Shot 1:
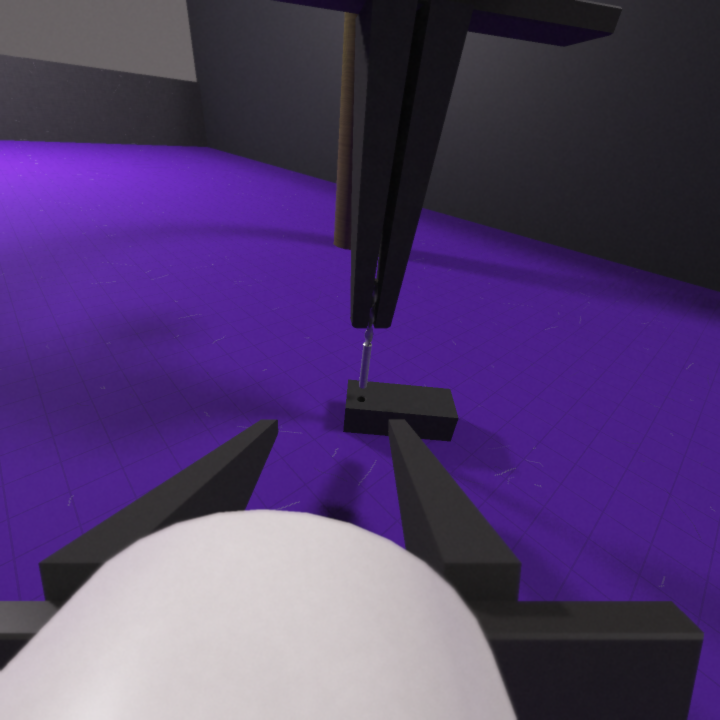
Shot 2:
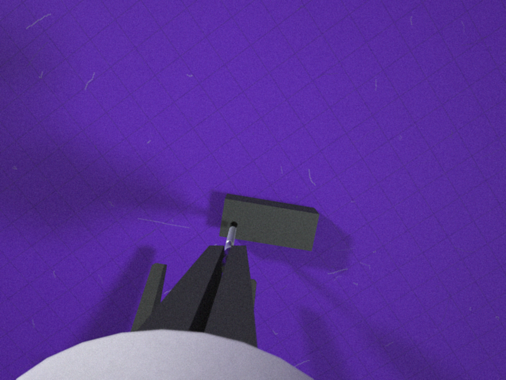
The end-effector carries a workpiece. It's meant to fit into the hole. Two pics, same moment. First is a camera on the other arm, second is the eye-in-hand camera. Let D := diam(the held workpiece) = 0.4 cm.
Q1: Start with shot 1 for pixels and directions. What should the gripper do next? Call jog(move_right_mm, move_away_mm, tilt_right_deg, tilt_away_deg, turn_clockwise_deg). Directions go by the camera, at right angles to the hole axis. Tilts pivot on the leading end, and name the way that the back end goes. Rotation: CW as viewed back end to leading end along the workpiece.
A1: jog(0.1, 0.1, 0, 0, 0)
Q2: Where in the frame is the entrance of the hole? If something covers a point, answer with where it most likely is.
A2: (361, 398)
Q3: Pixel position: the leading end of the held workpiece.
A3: (362, 386)
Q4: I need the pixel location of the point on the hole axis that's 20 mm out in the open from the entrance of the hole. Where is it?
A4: (365, 367)
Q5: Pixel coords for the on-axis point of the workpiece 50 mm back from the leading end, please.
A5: (373, 294)
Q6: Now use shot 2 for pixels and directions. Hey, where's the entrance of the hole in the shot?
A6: (233, 225)
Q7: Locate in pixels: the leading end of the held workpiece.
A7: (232, 229)
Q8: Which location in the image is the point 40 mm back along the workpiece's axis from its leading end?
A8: (227, 255)
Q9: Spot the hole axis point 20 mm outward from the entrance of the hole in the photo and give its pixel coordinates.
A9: (231, 235)
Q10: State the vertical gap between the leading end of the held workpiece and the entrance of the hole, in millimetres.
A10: 8 mm
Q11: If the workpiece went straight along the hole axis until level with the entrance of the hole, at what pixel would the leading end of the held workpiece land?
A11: (233, 225)
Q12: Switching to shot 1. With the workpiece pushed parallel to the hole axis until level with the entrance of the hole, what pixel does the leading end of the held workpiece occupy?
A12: (361, 398)
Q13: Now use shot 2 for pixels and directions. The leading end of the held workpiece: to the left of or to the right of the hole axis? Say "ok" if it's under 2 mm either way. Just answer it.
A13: ok
